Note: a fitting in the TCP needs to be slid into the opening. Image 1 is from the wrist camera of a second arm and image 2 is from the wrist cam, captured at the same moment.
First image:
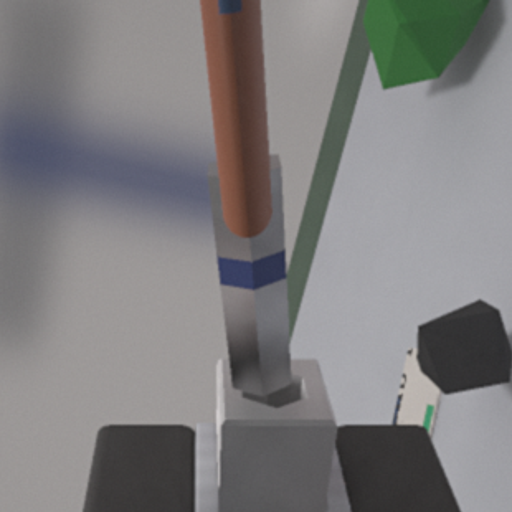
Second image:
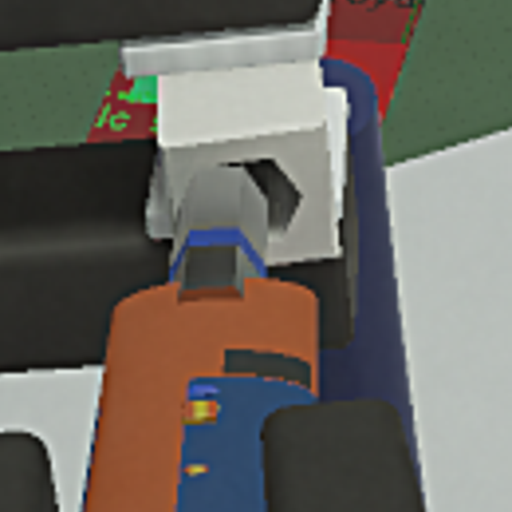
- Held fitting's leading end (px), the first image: [261, 377]
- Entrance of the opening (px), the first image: [273, 387]
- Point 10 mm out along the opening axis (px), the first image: [280, 289]
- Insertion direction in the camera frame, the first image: [0.00, 0.83, 0.56]
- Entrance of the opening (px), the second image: [251, 202]
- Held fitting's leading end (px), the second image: [223, 204]
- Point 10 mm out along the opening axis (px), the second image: [256, 281]
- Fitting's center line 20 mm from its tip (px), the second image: [212, 337]
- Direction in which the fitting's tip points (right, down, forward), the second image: [0.04, -0.60, 0.80]
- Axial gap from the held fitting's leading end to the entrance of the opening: 2.2 mm
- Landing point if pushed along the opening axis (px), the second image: [222, 187]
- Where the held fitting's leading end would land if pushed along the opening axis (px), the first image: [259, 397]
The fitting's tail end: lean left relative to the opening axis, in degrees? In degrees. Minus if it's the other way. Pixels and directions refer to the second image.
+2.9
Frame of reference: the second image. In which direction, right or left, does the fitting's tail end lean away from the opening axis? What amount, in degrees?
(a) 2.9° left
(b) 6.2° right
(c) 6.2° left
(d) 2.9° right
a
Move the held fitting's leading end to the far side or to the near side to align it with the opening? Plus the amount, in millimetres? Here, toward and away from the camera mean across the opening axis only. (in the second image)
1.3 mm to the far side
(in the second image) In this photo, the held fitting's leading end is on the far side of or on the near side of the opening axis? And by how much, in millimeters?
1.3 mm to the near side
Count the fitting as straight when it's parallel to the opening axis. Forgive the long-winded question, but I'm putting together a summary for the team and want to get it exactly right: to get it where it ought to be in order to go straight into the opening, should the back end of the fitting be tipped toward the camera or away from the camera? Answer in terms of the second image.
Away
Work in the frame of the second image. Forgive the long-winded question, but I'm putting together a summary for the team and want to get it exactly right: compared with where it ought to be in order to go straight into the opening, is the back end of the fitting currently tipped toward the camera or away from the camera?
Toward
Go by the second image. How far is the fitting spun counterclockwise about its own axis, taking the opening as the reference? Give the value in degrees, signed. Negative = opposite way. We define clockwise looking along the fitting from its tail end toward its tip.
-2.4
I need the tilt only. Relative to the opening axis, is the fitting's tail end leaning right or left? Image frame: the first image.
Left
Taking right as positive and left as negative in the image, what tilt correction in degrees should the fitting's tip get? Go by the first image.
-6.8°
